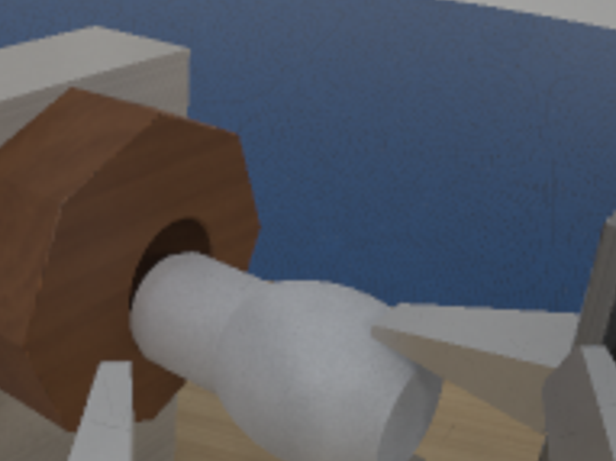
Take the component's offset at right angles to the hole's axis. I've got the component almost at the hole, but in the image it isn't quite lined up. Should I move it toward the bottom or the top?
top
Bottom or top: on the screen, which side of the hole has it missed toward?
bottom
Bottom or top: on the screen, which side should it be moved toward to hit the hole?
top
